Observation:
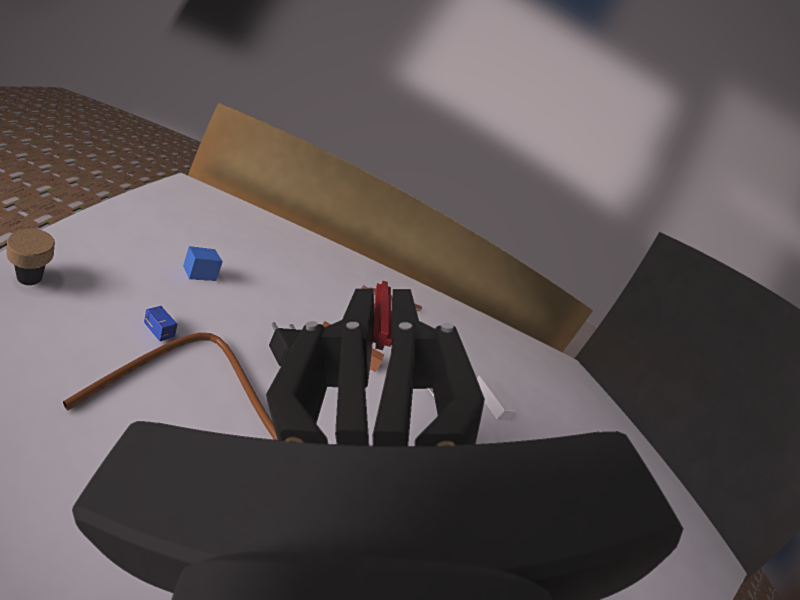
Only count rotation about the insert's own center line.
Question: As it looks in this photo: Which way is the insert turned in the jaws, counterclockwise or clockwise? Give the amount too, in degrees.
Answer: clockwise, 17°

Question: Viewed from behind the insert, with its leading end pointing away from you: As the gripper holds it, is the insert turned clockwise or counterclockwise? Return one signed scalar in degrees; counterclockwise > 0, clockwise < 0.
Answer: -17

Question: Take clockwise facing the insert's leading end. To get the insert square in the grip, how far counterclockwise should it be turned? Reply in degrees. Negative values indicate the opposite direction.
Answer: -17

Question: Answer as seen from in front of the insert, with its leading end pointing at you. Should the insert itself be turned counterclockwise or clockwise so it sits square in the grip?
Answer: clockwise

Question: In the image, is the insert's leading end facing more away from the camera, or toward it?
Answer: away
